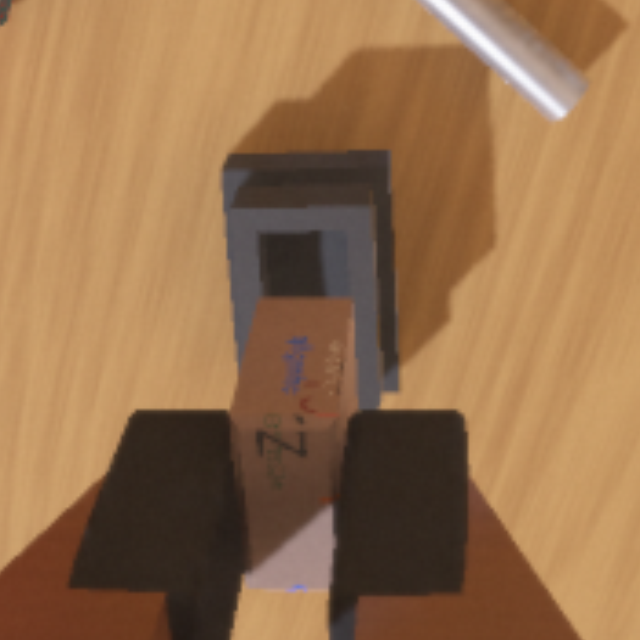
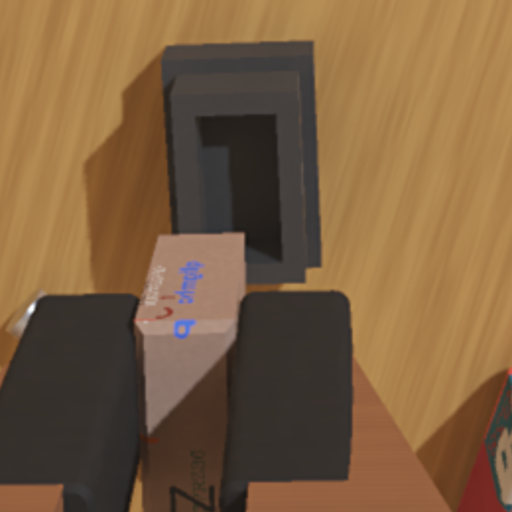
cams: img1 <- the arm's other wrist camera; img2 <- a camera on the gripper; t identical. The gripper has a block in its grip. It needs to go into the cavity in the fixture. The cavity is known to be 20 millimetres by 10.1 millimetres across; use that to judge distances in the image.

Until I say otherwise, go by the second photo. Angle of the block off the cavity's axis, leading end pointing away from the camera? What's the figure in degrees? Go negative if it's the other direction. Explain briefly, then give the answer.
If it were straight, the block would be seen about 29° from end-on
It's seen about 25° from end-on
Its rear end leans 29 - 25 = 4° closer to the camera, so its leading end points farther from the camera
So: 4

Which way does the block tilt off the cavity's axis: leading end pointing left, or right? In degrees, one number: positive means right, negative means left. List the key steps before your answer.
Leading end at [204, 315]
20 mm back along its center line: [189, 410]
If it were straight, that would be at [187, 426]
The difference has a component of 0.4 px right
At about 10.86 px/mm, that's 0.4 / 10.86 = 0.0 mm
Its rear end leans asin(0.0 / 20) = 0° that way
So: 0

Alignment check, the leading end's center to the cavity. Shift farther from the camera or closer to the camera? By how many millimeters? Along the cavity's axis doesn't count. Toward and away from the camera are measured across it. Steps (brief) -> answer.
The second photo: leading end at [204, 315], cavity at [239, 190]
The first photo: leading end at [311, 378], cavity at [306, 312]
Let g be the gap along the axis, d the offset away from the second photo's camera, and s the offset to the right in the second photo
s ≈ -1.9 mm
In the second photo it looks 13.5 mm out along the axis: 0.41 g + 0.91 d + 0.01 s = 13.5
In the first photo it looks 6.4 mm out along the axis: 0.41 g - 0.91 d + 0.04 s = 6.4
Solving: g = 24.4 mm, d = 3.9 mm
So: Closer, 3.9 mm
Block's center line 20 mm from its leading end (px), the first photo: [291, 496]
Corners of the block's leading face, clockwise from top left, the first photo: [268, 302], [344, 301], [352, 449], [280, 449]
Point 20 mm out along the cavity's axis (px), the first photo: [291, 390]
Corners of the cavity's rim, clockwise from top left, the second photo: [194, 116], [276, 113], [282, 262], [203, 265]
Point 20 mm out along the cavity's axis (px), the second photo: [229, 265]
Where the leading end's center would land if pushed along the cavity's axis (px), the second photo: [220, 217]
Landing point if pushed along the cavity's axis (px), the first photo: [327, 283]

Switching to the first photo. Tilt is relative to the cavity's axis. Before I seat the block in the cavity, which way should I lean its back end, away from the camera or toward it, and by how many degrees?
Toward the camera, by 5 degrees.

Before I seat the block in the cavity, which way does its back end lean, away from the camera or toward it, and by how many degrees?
Away from the camera, by 5 degrees.
